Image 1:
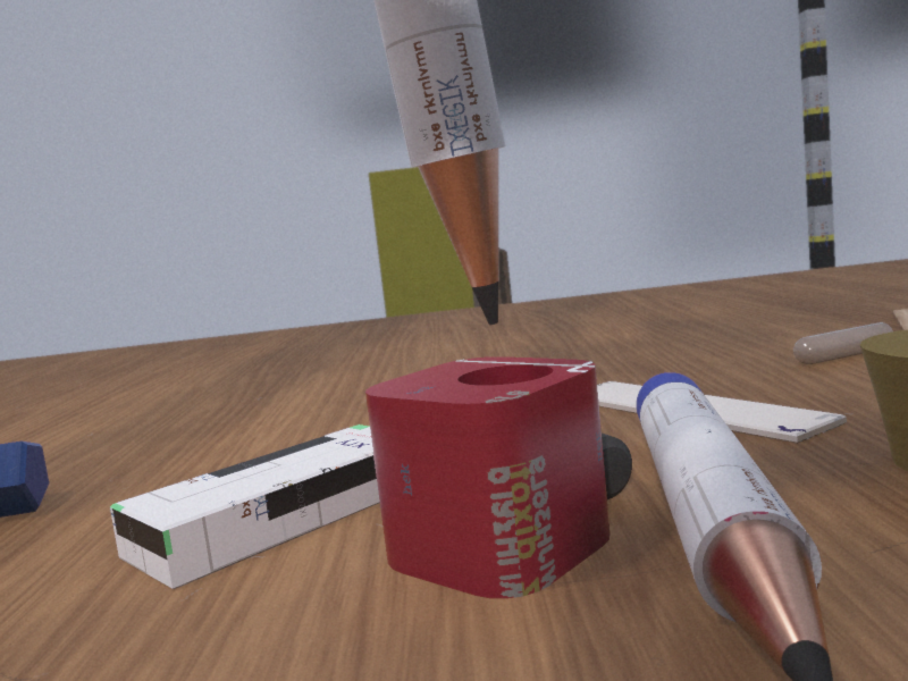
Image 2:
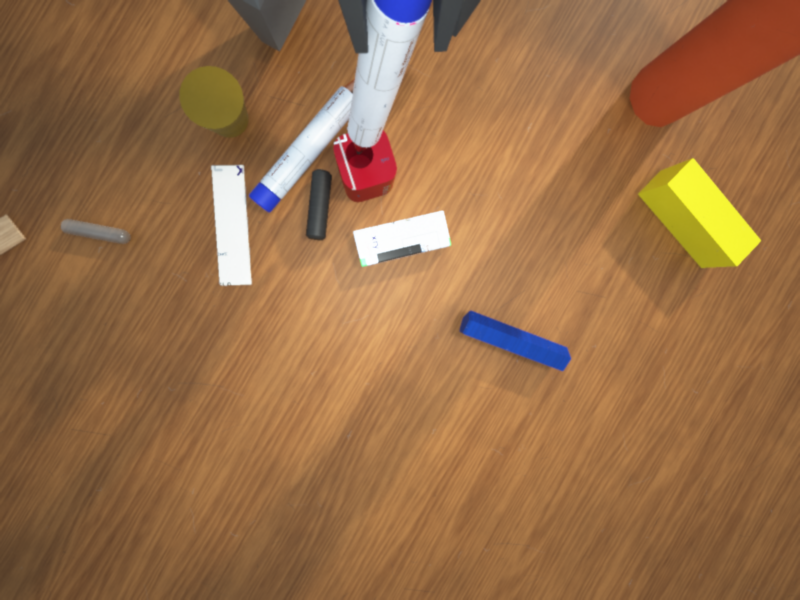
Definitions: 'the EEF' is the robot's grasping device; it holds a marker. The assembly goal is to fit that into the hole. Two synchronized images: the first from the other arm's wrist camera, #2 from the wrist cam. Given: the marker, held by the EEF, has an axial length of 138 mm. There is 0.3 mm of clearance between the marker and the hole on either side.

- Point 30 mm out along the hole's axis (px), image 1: (489, 222)
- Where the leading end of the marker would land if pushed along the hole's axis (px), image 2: (358, 158)
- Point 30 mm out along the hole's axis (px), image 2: (358, 134)
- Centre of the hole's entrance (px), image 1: (505, 374)
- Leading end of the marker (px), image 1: (493, 323)
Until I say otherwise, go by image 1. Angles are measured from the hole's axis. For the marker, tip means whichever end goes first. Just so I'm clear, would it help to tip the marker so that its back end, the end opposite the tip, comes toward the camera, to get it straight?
No
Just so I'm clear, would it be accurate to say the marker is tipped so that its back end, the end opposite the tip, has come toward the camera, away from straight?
Yes
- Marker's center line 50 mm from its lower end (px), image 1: (439, 66)
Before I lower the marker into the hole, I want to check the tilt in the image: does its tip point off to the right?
Yes
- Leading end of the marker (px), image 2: (358, 152)
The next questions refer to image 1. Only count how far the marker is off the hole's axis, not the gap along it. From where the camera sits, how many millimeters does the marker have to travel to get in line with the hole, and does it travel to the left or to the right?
1.3 mm, to the right
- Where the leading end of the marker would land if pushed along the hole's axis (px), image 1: (498, 372)
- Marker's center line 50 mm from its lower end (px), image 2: (368, 115)
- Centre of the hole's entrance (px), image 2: (359, 154)
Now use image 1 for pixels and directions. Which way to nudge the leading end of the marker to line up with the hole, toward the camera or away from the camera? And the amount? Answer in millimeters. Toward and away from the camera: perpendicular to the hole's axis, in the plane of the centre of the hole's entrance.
Toward, 2.5 mm
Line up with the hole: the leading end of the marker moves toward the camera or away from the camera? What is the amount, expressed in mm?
Toward, 2.5 mm
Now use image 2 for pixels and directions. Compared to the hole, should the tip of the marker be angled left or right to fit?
Right.
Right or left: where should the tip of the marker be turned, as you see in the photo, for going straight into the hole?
right
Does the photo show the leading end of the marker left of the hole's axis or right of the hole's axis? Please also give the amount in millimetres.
Left, 0.5 mm
